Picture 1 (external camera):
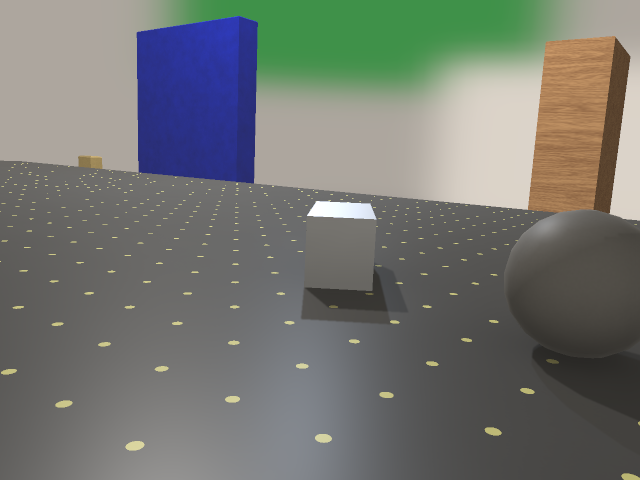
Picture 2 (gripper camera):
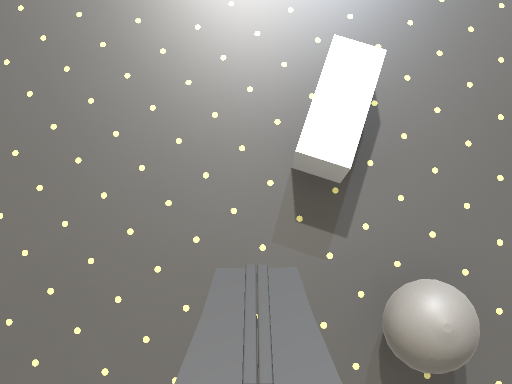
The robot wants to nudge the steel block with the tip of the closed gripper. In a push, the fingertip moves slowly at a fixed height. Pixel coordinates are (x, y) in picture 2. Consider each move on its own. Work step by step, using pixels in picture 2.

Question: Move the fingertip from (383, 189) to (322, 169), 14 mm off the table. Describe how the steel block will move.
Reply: Center of mass: (337, 110)
Looking along the push, its line passes 34 mm left of the center of mass.
Pushing on the left turns it clockwise.
Answer: It slides, and turns clockwise by about 25° (seen from above).

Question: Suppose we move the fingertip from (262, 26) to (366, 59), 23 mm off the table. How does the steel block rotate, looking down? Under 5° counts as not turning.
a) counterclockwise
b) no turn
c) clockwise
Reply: Center of mass: (337, 110)
Looking along the push, its line passes 30 mm left of the center of mass.
Pushing on the left turns it clockwise.
Answer: c
